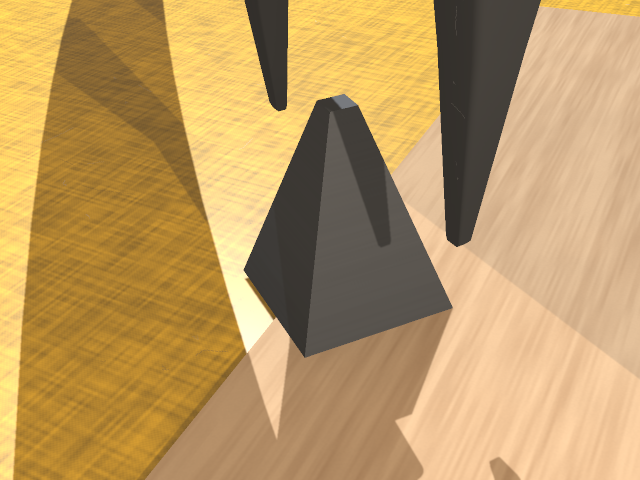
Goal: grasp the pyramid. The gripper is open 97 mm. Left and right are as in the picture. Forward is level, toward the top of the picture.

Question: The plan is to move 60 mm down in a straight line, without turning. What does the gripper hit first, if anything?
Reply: The table
